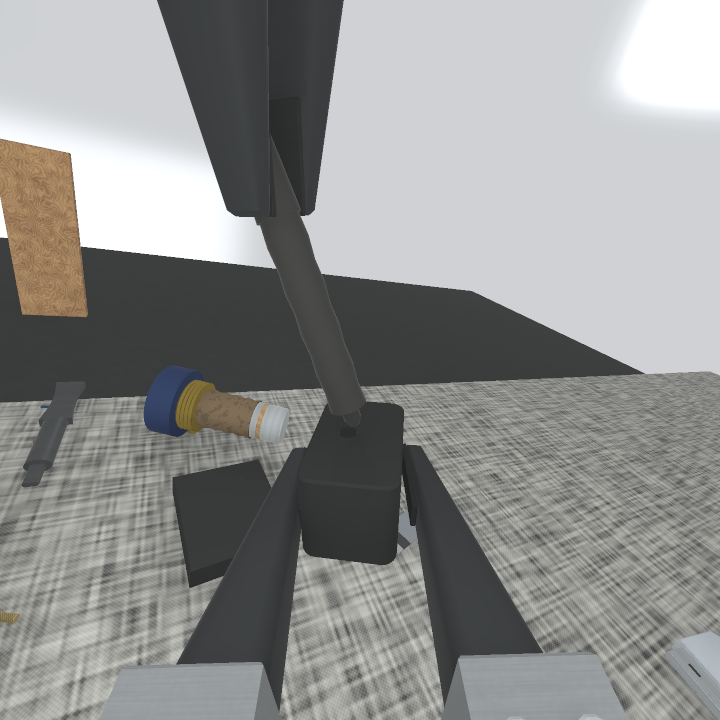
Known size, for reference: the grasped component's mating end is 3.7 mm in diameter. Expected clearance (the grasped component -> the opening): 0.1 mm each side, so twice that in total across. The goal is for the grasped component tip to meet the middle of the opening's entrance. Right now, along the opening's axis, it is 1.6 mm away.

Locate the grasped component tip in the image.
[355, 424]
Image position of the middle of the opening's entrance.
[348, 432]
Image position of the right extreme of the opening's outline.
[357, 432]
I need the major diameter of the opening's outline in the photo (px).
19 px
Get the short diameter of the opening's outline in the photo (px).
11 px
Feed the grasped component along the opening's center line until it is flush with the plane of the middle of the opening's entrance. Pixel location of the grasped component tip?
[355, 430]
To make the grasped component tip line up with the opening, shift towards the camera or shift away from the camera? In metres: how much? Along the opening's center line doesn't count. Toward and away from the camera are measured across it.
Towards, 0.0007 m
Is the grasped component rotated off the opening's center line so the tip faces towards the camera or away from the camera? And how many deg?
Towards, 5°
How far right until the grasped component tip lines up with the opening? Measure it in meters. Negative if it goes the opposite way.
-0.0015
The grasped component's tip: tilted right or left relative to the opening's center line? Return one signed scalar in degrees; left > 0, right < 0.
-18
